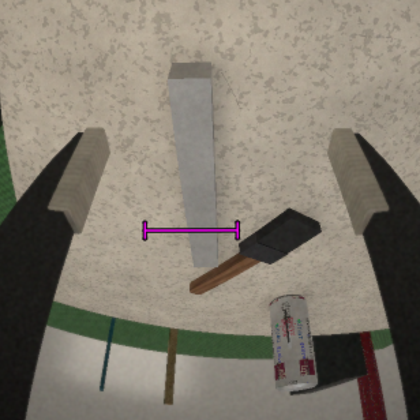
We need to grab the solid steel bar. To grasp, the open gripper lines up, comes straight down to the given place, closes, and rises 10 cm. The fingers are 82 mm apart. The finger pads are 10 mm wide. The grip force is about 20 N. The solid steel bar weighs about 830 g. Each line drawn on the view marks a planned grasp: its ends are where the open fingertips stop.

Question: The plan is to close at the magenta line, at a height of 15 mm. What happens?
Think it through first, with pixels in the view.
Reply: Open fingertips: [144, 230] and [237, 230]
Way in: clear.
The fingers overlap it by 5 mm from their tips.
Width at the pads: 25 mm
Once gripped, the pads press on it about 5° from head-on.
Weight: about 830 g
Center of mass: [200, 192], 46 mm horizontally from the middle of where it's gripped
That's more twist than the pads can resist.
Answer: It swings in the fingers, since they grip too far from its center of mass.
